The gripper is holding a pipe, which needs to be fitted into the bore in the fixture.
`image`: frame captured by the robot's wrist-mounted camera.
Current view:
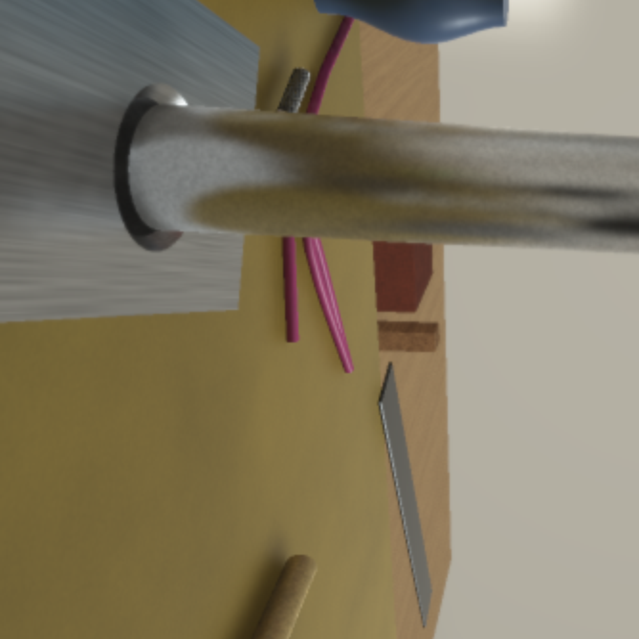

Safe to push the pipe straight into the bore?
Yes. It's lined up and straight, so slide it straight in.
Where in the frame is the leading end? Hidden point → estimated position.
(163, 167)
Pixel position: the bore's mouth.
(161, 168)
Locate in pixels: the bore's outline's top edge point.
(163, 98)
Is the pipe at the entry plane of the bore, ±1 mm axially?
Yes
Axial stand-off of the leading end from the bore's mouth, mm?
0 mm
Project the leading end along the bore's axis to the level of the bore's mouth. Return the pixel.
(161, 167)
